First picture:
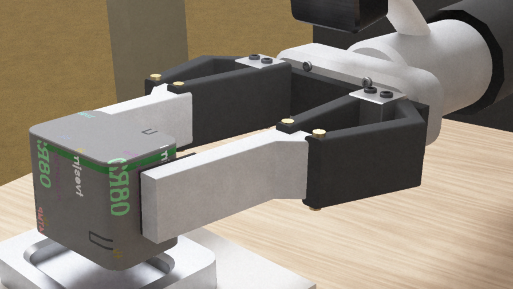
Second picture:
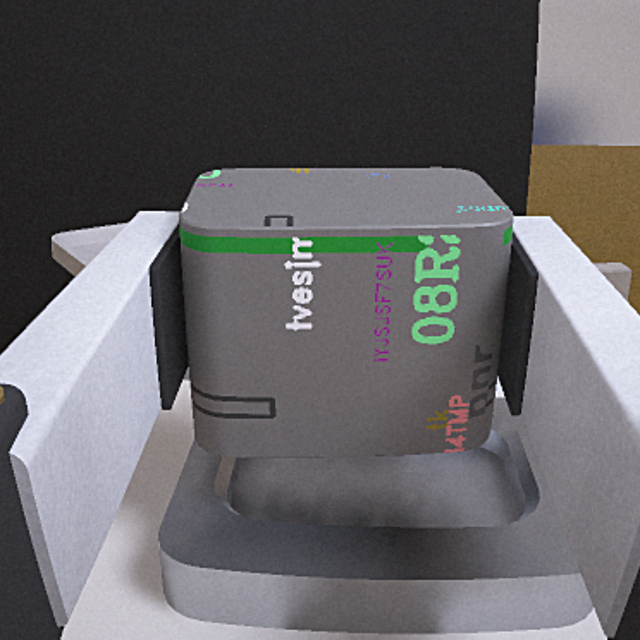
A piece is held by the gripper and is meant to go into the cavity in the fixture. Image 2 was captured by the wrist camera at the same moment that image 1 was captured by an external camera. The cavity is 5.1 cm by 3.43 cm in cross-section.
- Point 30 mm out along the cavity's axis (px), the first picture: (88, 184)
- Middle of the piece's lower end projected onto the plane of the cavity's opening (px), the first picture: (110, 264)
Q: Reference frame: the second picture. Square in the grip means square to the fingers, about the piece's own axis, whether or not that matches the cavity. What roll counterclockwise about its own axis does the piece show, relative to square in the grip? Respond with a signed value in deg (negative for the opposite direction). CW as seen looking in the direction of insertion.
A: +4
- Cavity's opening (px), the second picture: (377, 460)
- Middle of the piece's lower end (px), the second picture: (340, 404)
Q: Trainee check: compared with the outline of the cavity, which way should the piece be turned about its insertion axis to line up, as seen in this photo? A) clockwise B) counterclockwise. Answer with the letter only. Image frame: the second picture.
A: A
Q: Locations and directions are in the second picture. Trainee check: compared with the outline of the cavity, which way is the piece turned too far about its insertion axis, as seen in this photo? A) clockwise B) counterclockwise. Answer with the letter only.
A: B
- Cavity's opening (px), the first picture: (97, 258)
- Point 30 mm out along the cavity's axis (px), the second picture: (388, 309)
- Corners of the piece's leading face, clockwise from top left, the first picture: (30, 228), (98, 201), (185, 242), (116, 275)
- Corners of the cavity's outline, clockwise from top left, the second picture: (247, 406), (501, 414), (536, 517), (218, 509)
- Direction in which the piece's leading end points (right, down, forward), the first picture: [-0.02, 0.93, 0.36]
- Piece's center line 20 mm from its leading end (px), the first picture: (104, 183)
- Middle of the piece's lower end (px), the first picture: (106, 235)
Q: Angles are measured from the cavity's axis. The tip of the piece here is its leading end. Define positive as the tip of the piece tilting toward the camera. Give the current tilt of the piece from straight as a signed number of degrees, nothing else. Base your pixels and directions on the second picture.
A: -3
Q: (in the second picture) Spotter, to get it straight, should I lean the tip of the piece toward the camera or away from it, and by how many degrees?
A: Toward the camera, 3°
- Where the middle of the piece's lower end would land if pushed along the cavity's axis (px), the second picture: (337, 461)
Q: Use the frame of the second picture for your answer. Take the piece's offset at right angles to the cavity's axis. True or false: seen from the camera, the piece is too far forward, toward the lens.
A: True
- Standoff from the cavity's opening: 12.0 mm
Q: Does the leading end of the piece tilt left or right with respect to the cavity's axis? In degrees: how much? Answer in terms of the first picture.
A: Left, 3°
